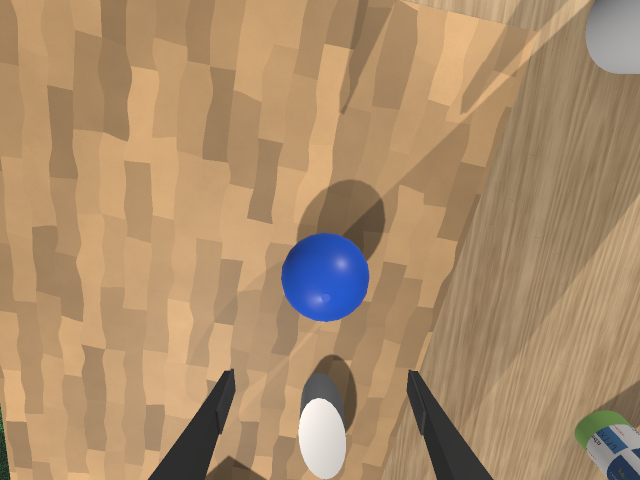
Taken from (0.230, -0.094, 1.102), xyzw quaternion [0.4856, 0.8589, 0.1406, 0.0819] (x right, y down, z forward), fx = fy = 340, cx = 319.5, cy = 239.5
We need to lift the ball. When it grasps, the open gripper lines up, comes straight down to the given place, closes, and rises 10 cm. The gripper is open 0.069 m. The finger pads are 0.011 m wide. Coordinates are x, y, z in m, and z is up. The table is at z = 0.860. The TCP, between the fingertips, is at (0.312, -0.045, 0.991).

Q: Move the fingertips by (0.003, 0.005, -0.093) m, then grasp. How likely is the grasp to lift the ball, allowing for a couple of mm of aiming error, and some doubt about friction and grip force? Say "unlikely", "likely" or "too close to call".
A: too close to call
